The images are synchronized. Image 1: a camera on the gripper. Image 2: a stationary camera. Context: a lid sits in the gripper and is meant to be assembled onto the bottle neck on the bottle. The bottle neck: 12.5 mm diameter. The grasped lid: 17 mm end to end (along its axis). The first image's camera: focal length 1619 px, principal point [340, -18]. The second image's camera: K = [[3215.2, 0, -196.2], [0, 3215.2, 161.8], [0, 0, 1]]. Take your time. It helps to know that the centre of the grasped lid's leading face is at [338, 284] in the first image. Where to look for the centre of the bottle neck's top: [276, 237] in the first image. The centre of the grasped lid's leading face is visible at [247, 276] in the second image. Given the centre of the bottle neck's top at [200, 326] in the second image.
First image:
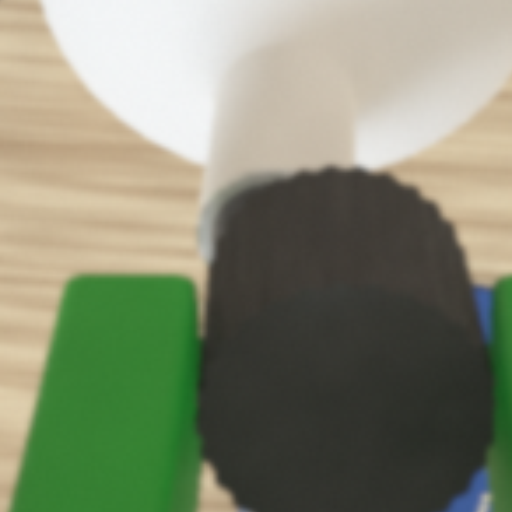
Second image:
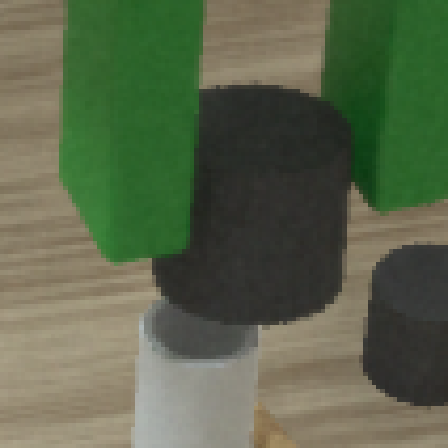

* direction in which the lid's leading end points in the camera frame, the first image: [-0.04, -0.31, 0.95]
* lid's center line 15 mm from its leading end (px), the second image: [254, 149]
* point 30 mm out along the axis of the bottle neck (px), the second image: [218, 94]
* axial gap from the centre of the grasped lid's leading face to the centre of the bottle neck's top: 6 mm
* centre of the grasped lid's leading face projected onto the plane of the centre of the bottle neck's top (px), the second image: [243, 319]
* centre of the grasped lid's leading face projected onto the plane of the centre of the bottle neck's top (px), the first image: [338, 239]
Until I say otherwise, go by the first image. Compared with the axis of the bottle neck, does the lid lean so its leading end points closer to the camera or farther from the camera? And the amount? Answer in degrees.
farther, 8.2 deg
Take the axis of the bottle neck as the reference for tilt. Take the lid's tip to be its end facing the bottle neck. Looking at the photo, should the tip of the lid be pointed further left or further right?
It should be pointed further right.
